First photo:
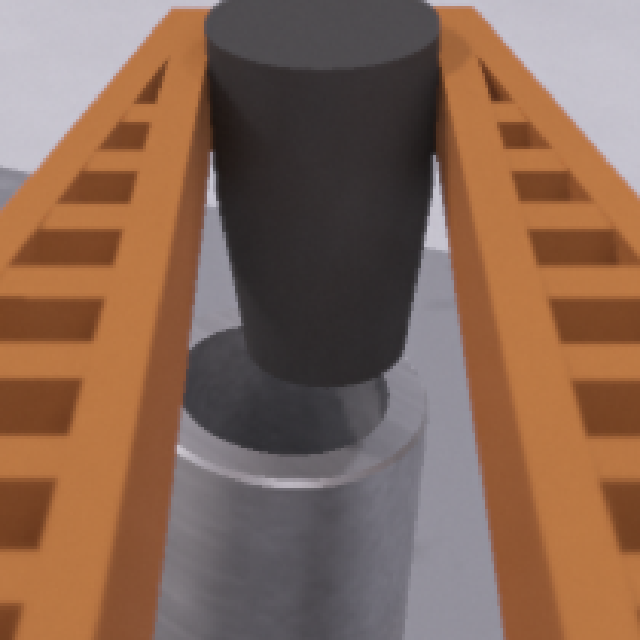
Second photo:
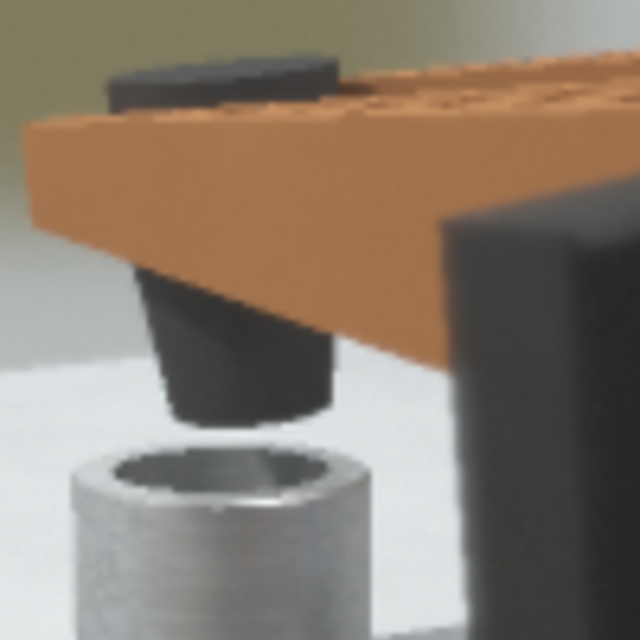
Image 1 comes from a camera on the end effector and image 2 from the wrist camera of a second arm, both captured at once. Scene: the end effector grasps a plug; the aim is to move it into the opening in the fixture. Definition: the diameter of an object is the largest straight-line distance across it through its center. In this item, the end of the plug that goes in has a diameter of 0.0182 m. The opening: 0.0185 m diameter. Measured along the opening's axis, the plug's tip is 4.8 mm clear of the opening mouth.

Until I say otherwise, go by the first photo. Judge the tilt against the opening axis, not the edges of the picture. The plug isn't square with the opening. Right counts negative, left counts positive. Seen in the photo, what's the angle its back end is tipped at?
5.3°
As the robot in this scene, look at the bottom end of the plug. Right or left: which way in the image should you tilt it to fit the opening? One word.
left
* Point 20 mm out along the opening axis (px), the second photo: (216, 232)
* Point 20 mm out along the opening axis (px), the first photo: (301, 170)
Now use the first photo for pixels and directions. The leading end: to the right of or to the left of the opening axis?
Right
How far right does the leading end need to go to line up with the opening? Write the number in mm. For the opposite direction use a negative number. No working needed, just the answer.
-3.3
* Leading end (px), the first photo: (325, 339)
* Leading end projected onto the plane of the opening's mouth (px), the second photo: (252, 464)
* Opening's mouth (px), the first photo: (282, 385)
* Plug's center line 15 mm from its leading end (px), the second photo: (236, 234)
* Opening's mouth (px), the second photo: (220, 469)
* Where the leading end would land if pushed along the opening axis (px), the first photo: (320, 389)
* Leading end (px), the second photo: (251, 408)
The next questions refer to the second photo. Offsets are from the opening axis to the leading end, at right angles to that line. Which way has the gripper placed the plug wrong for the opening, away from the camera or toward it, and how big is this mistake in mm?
Away from the camera, 2.0 mm.
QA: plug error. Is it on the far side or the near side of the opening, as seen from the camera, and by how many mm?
Far side, 2.0 mm
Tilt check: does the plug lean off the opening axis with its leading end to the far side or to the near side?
Far side
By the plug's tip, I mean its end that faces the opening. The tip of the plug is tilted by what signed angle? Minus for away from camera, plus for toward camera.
-3.4°
